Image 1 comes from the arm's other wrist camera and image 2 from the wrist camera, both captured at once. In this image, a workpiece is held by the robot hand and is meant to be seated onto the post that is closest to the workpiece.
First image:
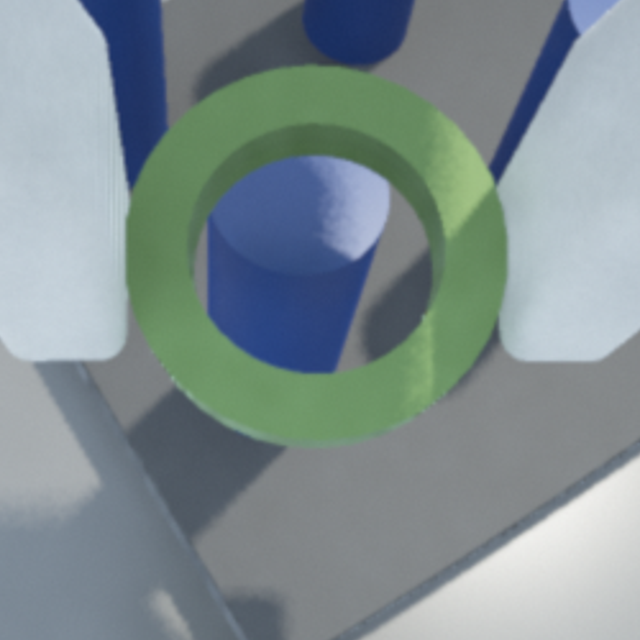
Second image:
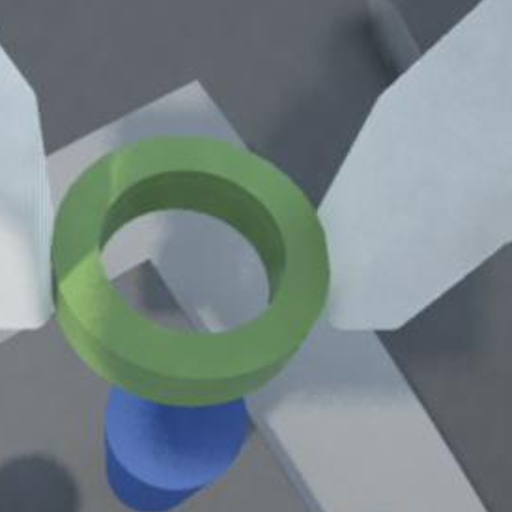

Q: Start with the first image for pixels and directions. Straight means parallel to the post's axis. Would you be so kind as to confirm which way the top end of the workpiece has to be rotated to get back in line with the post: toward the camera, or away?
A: Away

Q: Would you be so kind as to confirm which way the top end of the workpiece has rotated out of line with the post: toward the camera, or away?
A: Toward

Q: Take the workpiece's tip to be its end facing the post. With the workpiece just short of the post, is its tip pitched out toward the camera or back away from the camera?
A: Back away from the camera

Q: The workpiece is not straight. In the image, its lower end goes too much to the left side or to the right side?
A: right

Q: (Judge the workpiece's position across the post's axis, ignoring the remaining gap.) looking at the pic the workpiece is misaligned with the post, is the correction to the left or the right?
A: to the left

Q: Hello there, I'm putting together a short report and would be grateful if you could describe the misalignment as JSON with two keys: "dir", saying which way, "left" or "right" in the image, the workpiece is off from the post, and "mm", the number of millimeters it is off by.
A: {"dir": "right", "mm": 3}

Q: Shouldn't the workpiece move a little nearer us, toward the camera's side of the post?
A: No

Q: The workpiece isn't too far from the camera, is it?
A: No, it isn't.

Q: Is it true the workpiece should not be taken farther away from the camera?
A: No
